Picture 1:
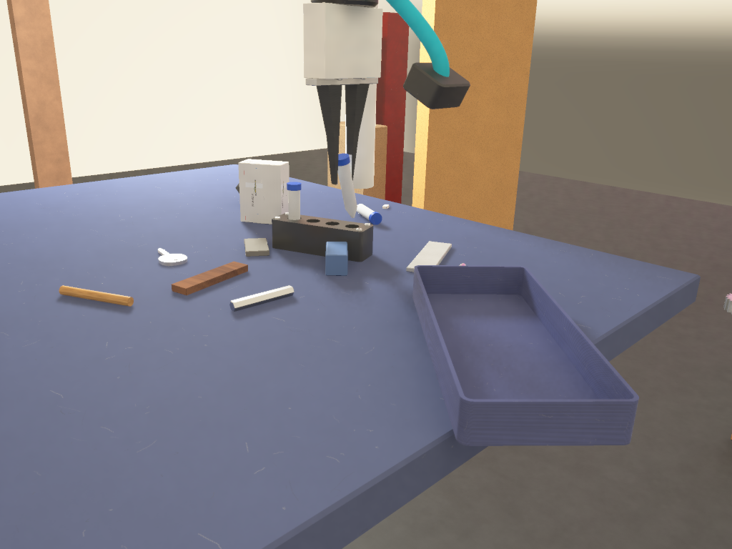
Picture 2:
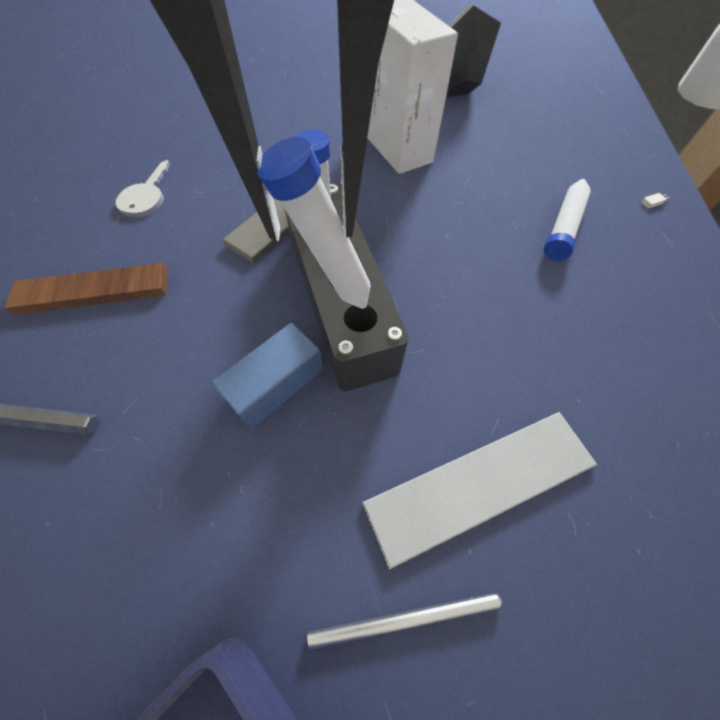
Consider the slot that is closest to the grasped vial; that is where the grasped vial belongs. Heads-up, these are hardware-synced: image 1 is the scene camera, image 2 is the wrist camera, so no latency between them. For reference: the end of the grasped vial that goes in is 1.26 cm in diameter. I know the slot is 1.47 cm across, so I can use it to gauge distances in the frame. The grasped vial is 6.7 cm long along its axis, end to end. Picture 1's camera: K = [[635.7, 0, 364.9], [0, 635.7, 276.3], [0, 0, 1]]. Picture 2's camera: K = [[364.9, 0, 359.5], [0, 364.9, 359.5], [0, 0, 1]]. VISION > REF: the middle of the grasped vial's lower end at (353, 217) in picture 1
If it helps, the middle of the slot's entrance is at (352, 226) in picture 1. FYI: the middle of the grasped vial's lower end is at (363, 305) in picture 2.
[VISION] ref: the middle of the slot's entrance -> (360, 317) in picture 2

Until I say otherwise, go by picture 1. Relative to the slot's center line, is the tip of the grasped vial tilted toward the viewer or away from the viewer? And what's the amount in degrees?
away, 15 deg
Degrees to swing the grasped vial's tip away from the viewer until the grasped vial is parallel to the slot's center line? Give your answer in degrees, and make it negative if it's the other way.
-15
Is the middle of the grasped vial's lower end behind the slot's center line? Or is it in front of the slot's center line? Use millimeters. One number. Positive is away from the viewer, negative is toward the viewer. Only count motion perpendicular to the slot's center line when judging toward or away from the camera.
0.7
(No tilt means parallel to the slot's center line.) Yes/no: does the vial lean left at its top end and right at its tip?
yes
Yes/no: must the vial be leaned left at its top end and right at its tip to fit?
no
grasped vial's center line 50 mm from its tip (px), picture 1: (344, 172)
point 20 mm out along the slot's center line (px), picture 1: (352, 207)
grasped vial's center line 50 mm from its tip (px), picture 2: (311, 210)
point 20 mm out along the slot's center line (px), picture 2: (360, 288)
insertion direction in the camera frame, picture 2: [0.00, 0.46, 0.89]
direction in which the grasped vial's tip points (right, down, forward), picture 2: [0.31, 0.42, 0.86]
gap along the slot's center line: 9.3 mm
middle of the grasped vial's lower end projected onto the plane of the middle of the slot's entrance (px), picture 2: (363, 318)
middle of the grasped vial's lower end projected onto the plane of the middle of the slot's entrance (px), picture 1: (353, 226)
